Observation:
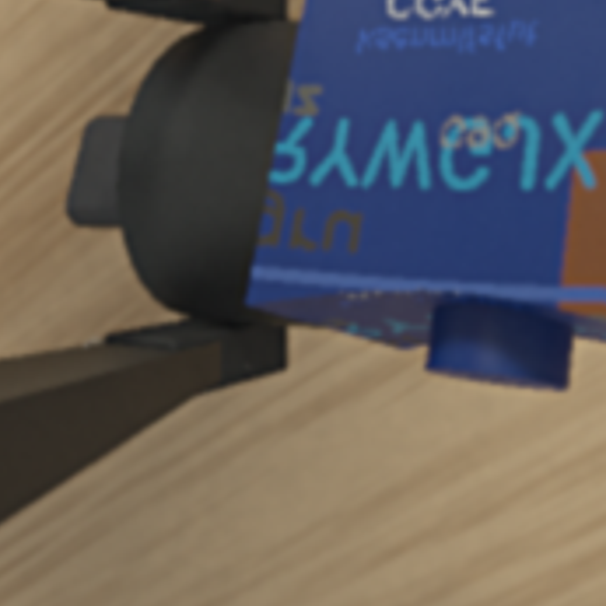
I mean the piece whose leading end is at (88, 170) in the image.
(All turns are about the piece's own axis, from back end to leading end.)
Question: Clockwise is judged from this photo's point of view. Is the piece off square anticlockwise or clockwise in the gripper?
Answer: clockwise
